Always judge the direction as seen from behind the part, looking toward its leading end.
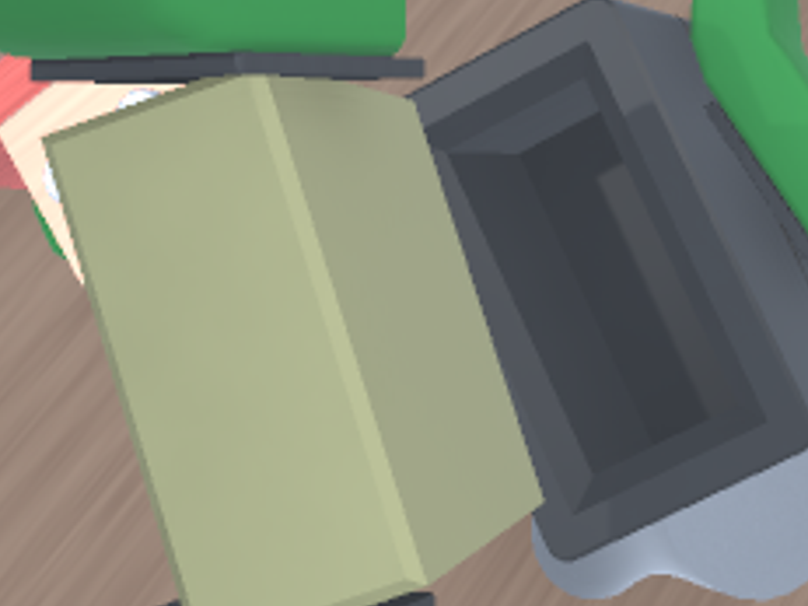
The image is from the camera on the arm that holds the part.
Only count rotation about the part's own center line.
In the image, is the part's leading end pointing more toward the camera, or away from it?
away
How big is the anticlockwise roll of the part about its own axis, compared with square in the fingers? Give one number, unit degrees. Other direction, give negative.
18
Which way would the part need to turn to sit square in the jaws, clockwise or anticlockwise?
clockwise
